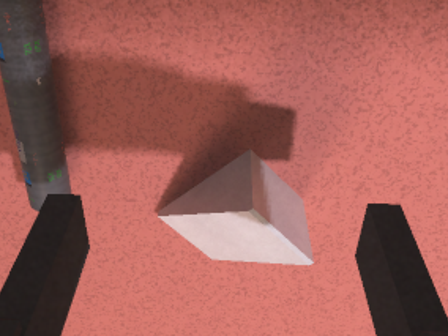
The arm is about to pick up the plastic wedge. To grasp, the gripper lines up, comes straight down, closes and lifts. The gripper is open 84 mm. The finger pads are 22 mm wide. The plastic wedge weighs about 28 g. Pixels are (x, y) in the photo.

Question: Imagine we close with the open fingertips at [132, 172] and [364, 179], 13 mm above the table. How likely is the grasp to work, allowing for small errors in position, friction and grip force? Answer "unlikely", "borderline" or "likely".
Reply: unlikely
